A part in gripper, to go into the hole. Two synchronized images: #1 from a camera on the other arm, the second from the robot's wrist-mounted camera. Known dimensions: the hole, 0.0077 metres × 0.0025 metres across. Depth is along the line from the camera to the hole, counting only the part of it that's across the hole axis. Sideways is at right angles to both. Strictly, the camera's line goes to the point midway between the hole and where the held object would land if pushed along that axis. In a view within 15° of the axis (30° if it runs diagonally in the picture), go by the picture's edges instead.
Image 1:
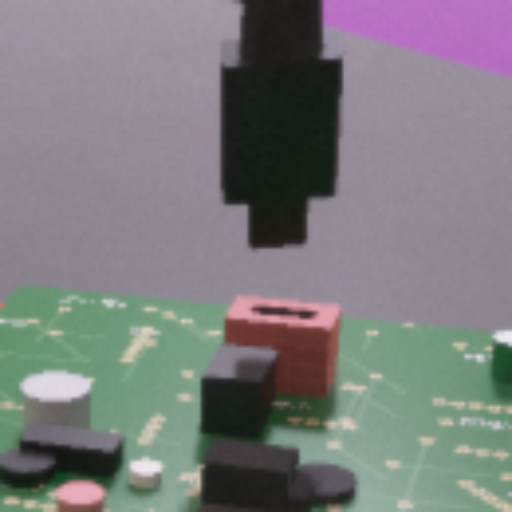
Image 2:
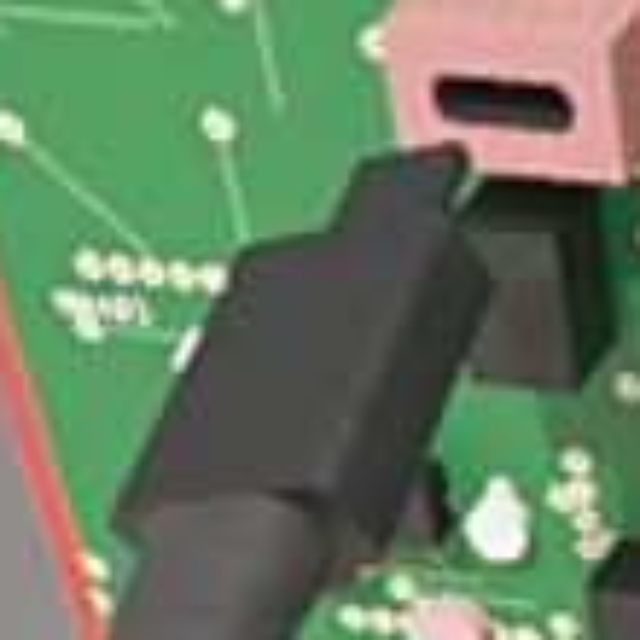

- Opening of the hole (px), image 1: [283, 311]
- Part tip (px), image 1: [277, 243]
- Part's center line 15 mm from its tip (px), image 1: [279, 130]
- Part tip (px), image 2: [415, 160]
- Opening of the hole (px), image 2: [502, 104]
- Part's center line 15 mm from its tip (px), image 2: [315, 381]
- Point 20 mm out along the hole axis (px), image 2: [338, 273]
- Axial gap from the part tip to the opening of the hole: 8 mm
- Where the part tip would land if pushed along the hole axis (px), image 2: [478, 97]
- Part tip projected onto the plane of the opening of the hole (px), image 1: [273, 310]
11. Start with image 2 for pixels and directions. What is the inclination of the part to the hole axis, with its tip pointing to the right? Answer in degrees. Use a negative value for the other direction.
-14
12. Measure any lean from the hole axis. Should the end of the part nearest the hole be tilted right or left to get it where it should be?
right
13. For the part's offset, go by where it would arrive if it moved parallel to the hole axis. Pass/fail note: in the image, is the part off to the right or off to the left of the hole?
Off to the left
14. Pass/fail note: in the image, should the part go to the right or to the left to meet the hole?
To the right
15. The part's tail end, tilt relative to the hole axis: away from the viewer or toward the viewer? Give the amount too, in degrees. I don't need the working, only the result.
11° away
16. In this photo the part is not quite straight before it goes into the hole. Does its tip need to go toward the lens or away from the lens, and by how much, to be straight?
Away from the lens, 11°
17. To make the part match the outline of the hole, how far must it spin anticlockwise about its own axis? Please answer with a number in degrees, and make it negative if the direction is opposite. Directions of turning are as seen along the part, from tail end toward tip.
-17
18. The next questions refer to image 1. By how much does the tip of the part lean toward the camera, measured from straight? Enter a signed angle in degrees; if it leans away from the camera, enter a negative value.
-18°
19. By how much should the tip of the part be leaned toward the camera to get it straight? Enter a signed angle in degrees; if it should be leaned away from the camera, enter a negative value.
18°
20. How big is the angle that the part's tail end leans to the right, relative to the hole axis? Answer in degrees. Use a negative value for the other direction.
-2
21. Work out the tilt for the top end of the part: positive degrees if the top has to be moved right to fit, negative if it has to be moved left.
+2°
